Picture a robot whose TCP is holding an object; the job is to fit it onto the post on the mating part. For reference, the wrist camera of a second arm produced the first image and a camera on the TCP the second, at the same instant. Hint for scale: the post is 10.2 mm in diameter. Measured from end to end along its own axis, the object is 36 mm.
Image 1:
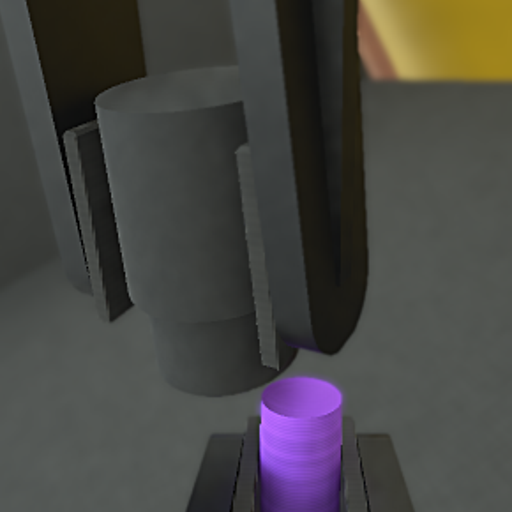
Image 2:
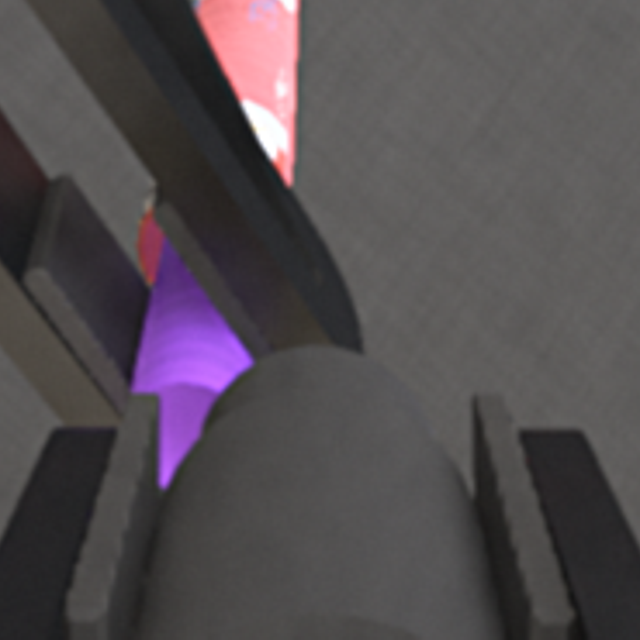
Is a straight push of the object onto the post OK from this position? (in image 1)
No. Tilt the object's rear end 7° to the right and 10° further from the camera, pivoting on its leading end. Shift the object 9 mm to the right and 5 mm nearer to the camera. Then push it straight on.
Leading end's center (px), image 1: [229, 349]
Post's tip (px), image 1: [301, 396]
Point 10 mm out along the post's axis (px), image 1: [302, 319]
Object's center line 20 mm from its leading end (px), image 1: [210, 210]
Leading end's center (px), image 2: [316, 464]
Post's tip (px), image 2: [186, 437]
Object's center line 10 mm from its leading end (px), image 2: [317, 538]
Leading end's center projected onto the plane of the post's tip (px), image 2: [316, 429]
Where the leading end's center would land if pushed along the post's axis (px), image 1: [229, 378]

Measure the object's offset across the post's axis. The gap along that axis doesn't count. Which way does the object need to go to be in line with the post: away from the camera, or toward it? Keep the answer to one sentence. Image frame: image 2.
It needs to go away from the camera.

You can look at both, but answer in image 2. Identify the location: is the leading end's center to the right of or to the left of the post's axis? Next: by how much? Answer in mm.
Right, 10 mm
